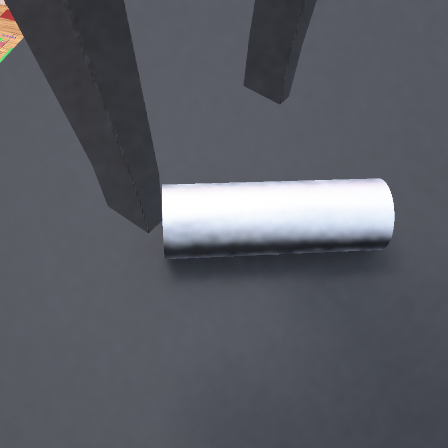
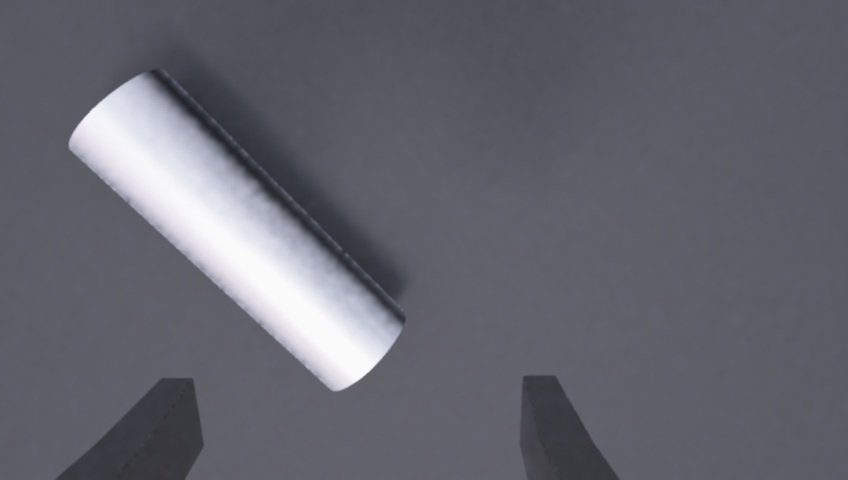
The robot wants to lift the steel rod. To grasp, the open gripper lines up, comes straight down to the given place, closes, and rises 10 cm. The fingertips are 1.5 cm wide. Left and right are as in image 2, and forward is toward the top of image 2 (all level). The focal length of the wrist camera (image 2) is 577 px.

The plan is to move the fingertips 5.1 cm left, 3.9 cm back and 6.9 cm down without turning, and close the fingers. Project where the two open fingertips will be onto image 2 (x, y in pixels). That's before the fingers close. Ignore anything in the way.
(140, 385) and (325, 384)

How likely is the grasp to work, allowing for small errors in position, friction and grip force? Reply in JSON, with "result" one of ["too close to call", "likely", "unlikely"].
{"result": "unlikely"}
